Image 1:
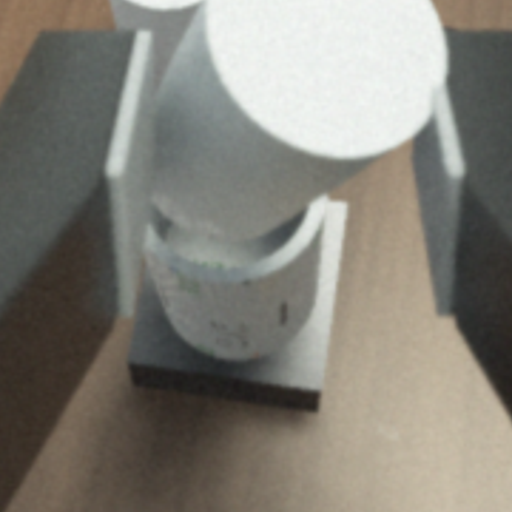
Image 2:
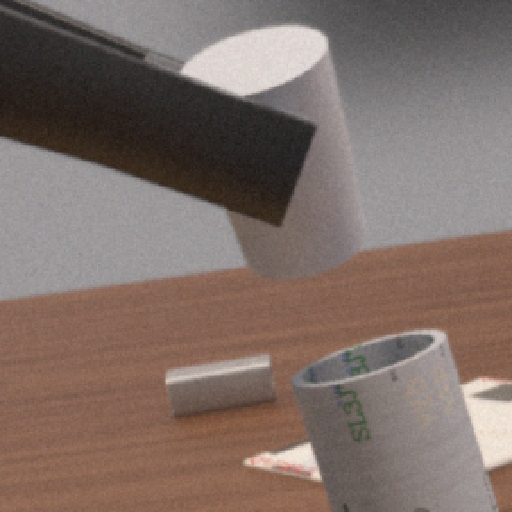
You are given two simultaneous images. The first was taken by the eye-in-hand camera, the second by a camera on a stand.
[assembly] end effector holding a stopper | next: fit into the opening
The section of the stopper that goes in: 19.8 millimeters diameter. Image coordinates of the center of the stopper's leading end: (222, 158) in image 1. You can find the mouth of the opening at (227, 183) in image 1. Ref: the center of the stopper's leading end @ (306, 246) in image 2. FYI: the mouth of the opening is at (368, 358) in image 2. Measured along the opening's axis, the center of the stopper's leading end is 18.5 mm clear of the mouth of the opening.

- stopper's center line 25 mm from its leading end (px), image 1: (309, 59)
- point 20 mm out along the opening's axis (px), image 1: (218, 119)
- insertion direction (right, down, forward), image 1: [0.00, 0.39, 0.92]
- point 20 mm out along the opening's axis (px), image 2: (327, 228)
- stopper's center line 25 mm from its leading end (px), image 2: (261, 91)
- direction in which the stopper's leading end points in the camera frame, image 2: [0.24, 0.82, 0.52]
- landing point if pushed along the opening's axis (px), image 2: (344, 366)
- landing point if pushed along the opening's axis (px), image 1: (229, 213)
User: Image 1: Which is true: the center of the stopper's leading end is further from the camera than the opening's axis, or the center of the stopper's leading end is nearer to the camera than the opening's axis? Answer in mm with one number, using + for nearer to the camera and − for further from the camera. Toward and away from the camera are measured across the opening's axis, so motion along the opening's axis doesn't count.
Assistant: 3.7
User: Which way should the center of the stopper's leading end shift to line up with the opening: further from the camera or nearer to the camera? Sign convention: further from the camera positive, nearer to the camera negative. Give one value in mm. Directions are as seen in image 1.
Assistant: 3.7
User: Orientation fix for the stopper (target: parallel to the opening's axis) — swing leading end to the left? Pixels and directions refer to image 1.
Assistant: no
